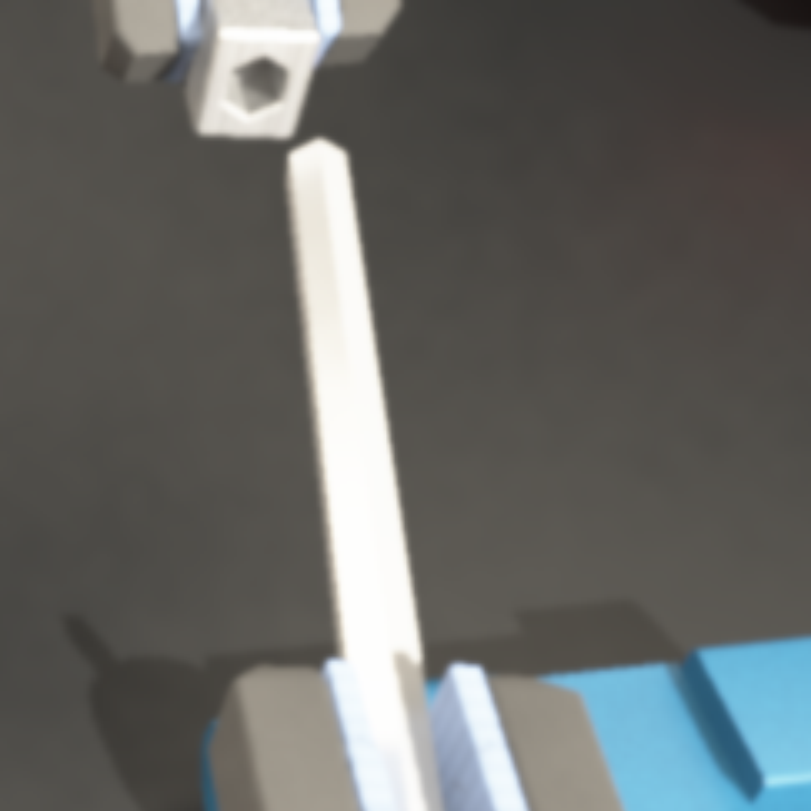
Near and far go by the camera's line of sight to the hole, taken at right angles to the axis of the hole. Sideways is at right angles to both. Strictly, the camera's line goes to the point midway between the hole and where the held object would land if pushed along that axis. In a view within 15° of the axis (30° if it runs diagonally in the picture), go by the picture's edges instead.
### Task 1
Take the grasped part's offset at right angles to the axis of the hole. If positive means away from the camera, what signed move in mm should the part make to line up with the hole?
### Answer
-2.6 mm
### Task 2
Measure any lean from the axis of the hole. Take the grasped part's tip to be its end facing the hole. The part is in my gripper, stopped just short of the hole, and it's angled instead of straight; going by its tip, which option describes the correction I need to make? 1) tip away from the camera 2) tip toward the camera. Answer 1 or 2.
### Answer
2
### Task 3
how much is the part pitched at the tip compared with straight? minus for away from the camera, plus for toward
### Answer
-3°
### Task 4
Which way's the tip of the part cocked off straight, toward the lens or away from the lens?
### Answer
Away
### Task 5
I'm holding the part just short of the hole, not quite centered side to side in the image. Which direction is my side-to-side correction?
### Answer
Leftward.
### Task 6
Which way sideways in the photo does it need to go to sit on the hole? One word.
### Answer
left
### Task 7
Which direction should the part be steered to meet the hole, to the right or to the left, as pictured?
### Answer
It should be steered to the left.
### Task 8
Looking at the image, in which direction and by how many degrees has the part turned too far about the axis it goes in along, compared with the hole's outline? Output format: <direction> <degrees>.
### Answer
counterclockwise 8
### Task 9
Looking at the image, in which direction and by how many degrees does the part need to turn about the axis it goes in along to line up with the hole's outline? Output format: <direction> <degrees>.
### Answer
clockwise 8
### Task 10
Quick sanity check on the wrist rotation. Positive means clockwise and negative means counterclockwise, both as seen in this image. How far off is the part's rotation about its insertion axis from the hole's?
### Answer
-8°
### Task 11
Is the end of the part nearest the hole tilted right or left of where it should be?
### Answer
right
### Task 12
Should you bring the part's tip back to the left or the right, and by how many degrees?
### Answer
The left, 5°
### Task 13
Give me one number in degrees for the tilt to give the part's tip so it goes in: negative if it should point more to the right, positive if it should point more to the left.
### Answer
+5°
